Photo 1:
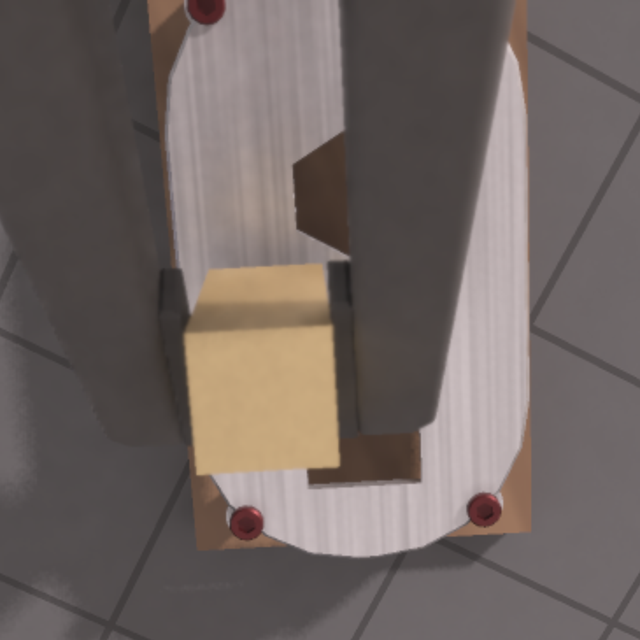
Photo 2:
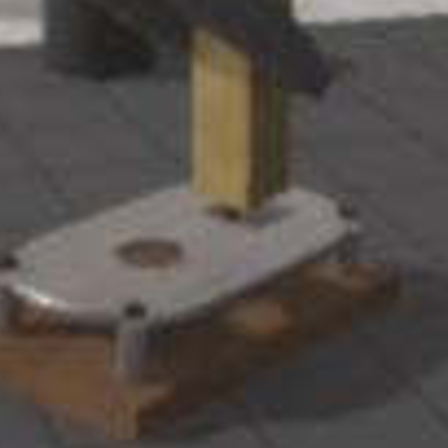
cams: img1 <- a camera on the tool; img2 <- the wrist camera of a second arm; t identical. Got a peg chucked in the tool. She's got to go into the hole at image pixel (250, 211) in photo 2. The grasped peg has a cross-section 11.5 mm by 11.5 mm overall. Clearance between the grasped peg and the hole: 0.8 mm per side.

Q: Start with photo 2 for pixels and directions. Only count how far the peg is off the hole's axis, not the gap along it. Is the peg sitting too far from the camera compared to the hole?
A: No
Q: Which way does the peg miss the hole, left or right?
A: left
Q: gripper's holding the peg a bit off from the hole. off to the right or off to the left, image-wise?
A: to the left
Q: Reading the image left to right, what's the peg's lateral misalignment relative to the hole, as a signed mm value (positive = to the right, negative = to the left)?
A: -2 mm
